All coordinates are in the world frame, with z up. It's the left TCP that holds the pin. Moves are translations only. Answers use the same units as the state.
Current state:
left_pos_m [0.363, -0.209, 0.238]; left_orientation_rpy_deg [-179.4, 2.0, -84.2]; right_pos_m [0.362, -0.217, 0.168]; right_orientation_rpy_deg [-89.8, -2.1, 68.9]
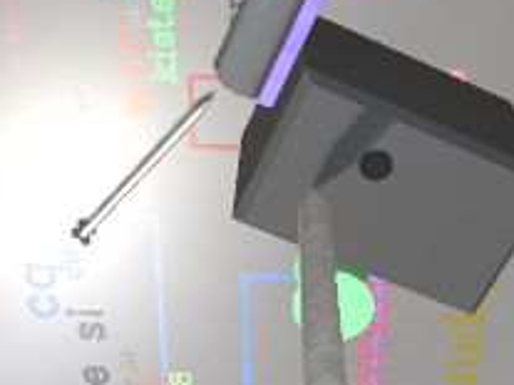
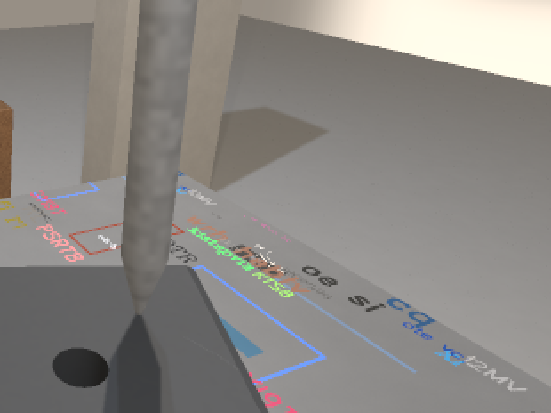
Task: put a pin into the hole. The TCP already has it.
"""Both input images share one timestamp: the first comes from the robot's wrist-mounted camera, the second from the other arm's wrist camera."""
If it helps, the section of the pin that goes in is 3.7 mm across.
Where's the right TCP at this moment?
[0.362, -0.217, 0.168]
